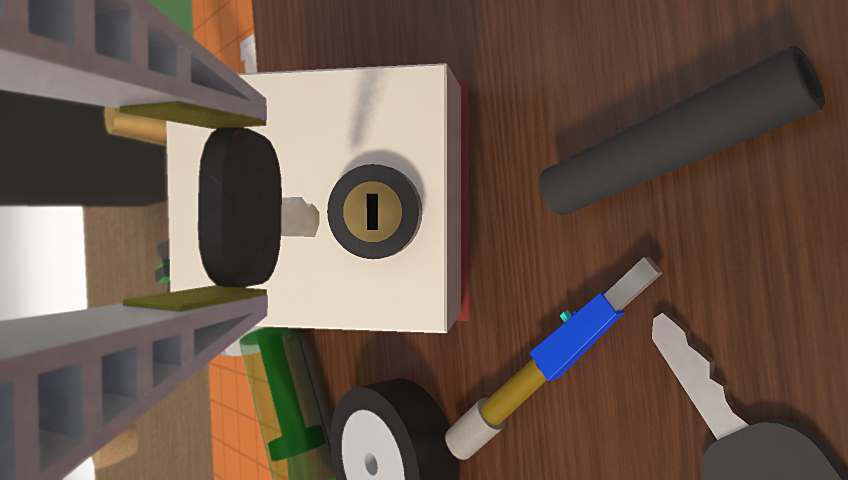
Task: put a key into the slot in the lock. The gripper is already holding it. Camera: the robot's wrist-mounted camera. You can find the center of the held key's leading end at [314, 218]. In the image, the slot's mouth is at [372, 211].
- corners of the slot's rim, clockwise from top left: [366, 193], [377, 193], [378, 230], [366, 230]
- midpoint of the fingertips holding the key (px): [240, 207]
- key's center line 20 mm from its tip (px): [281, 213]
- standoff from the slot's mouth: 13.5 mm
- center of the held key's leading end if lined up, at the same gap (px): [354, 212]
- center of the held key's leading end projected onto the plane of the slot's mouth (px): [336, 217]
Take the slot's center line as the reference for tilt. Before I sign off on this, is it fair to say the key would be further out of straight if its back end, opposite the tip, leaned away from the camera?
No
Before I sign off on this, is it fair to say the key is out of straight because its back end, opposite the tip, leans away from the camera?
No
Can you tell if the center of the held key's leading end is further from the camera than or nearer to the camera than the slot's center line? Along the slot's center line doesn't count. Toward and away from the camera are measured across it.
further
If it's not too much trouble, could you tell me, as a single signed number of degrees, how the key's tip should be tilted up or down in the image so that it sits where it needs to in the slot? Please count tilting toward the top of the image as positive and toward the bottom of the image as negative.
+2.9°
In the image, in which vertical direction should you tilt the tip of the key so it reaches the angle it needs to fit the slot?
Up
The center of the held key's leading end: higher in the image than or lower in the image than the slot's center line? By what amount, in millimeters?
1.1 mm lower
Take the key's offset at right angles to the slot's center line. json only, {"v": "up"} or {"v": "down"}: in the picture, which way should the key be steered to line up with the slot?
{"v": "up"}
